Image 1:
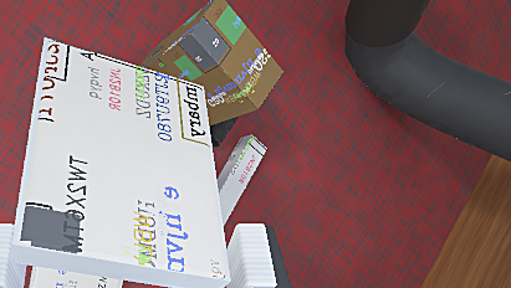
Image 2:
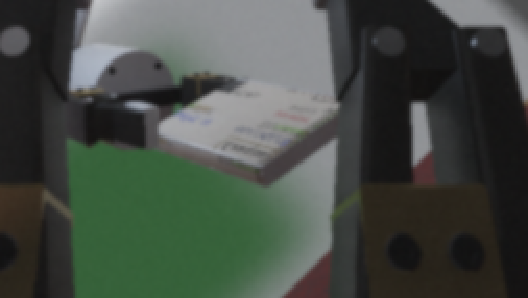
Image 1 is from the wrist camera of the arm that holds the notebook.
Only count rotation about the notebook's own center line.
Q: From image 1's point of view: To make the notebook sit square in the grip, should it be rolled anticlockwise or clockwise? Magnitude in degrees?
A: anticlockwise, 18.7 degrees
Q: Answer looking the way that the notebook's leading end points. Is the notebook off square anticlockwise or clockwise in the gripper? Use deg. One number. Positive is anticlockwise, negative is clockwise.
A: -18.7
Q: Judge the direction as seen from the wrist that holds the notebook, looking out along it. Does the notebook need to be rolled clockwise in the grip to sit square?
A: no
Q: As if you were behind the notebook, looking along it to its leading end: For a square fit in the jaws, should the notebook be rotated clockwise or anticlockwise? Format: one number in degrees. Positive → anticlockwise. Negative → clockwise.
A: 18.7
